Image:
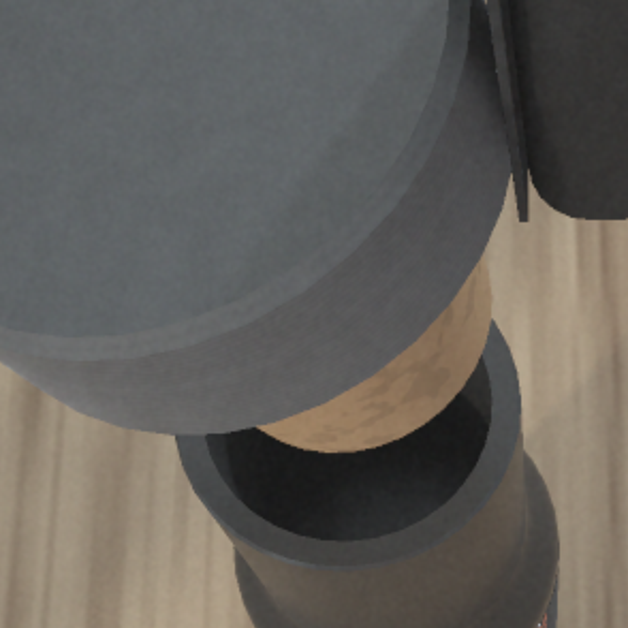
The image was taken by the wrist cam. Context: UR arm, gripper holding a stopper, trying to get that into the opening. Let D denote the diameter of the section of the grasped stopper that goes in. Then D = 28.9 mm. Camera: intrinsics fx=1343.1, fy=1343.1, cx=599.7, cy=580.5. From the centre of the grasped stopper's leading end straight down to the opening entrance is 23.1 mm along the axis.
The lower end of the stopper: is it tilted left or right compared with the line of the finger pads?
right
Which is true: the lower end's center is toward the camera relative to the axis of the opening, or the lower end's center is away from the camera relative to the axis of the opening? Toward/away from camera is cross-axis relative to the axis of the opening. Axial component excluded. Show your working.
Lower end at (350, 315), opening at (348, 404)
Gap along the axis ≈ 23.1 mm
Pushed straight in, it lands at (382, 419)
Its miss has a component of 24.9 px toward the camera
Scale that way ≈ 9.05 px/mm
Offset = 24.9 / 9.05 = 2.8 mm
Answer: toward
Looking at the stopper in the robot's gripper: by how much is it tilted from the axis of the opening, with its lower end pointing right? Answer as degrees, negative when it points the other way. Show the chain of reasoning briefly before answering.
Lower end at (350, 315)
30 mm back along its center line: (191, 111)
If it were straight, that would be at (286, 100)
The difference has a component of 93.2 px left
At about 15.71 px/mm, that's 93.2 / 15.71 = 5.9 mm
Its top leans asin(5.9 / 30) = 11° that way, so its lower end points right
Answer: 11
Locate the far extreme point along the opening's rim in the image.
(308, 281)
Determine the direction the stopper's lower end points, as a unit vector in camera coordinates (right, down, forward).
[0.16, 0.25, 0.95]
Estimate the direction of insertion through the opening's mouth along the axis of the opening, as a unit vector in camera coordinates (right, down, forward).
[-0.04, 0.27, 0.96]
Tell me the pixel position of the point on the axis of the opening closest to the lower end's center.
(310, 297)
